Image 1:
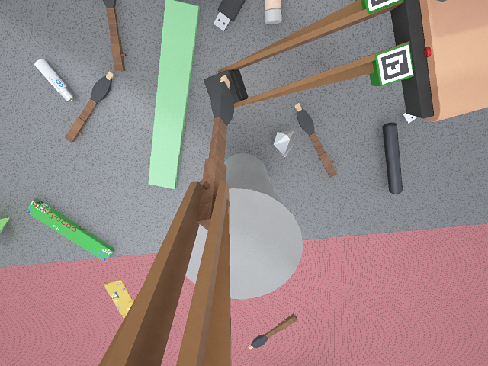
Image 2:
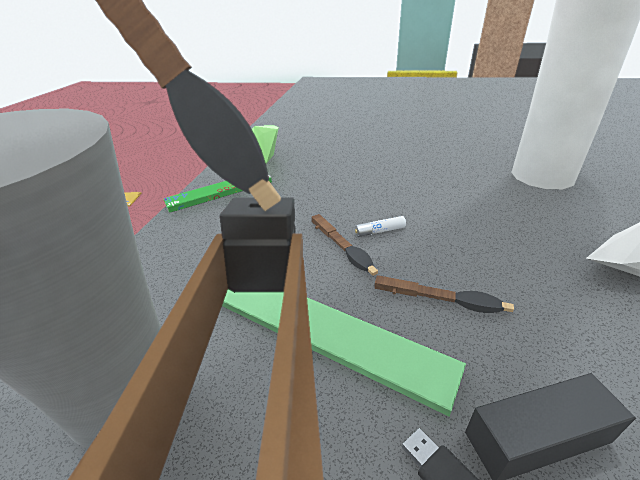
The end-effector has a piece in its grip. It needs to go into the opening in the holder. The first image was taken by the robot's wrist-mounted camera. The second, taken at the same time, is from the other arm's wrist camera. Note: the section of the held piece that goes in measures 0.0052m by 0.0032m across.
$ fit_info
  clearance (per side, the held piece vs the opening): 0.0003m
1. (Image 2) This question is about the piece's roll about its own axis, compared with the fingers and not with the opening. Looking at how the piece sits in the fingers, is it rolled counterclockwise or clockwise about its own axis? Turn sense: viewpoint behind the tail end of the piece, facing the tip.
Counterclockwise
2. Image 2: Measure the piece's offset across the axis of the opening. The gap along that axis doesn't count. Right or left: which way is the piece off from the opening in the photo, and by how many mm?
Right, 4 mm
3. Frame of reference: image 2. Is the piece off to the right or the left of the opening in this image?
The right
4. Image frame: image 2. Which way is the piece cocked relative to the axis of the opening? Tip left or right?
Right
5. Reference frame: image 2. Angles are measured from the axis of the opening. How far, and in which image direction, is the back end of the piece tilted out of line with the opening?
34° to the left
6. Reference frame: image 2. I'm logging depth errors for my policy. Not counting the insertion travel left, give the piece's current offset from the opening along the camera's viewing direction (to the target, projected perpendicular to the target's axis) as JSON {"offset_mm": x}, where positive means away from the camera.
{"offset_mm": -6}
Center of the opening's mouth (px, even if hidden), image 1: (220, 90)
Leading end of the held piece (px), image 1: (225, 79)
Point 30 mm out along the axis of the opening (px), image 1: (199, 95)
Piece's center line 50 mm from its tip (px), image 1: (218, 144)
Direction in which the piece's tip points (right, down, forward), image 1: [0.02, -0.81, 0.59]
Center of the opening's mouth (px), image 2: (259, 205)
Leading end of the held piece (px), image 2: (272, 204)
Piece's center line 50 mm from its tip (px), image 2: (132, 18)
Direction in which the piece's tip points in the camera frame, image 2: [0.56, 0.76, 0.34]
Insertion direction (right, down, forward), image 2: [0.00, 0.92, 0.39]
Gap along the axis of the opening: 2 mm
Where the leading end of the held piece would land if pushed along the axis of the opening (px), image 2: (273, 211)
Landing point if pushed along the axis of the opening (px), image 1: (226, 79)
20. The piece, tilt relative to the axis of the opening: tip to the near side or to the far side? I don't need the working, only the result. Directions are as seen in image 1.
Far side
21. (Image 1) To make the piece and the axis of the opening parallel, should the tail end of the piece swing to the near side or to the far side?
Far side
